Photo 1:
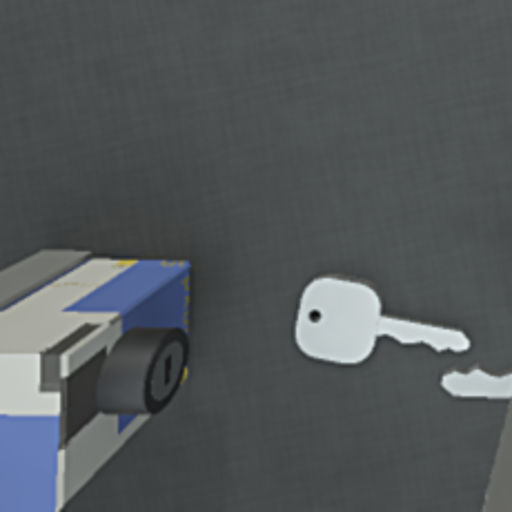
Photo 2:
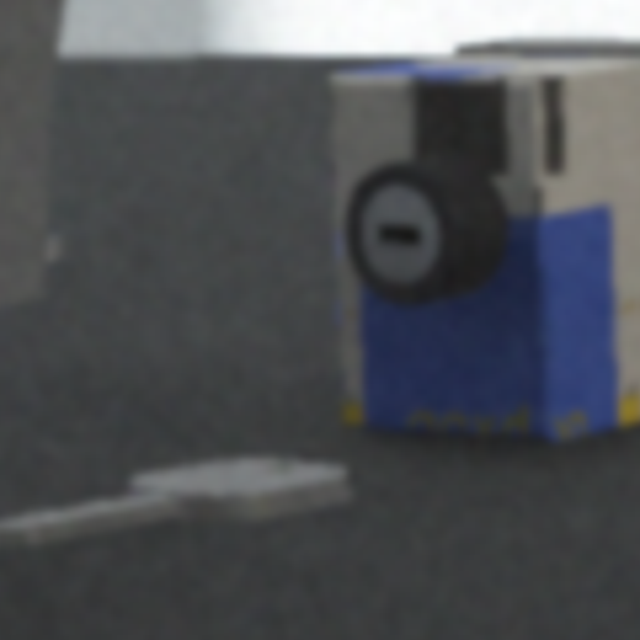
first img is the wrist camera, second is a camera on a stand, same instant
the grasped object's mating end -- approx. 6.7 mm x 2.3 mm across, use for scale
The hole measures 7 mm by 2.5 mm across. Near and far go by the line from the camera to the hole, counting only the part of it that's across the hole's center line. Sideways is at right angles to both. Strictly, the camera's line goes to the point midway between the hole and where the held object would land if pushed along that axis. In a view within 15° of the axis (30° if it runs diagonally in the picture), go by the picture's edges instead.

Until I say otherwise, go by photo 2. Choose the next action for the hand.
Shift the grasped object 6 mm toward the bottom of the picture and 5 mm away from the viewer. Then push it straight in.
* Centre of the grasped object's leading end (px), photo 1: (443, 378)
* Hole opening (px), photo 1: (167, 370)
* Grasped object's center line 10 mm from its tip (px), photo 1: (483, 379)
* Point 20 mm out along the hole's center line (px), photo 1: (245, 371)
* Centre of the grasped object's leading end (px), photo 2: (54, 247)
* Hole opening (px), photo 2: (400, 234)
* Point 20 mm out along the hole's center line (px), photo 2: (305, 252)
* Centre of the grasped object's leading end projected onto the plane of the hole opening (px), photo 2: (419, 184)
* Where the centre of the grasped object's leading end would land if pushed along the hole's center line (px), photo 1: (150, 372)

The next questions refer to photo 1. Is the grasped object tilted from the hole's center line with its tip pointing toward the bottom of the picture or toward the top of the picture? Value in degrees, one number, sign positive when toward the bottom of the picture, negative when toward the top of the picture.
-1
